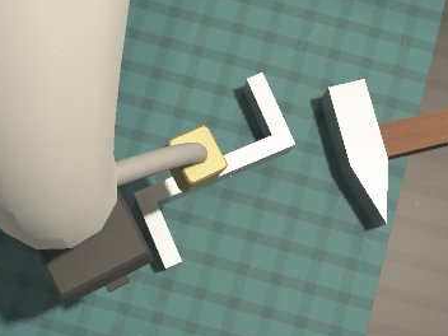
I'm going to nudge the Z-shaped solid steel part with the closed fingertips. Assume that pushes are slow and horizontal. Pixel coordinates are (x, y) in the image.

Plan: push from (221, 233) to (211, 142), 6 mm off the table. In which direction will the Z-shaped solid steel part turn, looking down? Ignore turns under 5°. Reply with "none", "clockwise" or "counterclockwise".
none
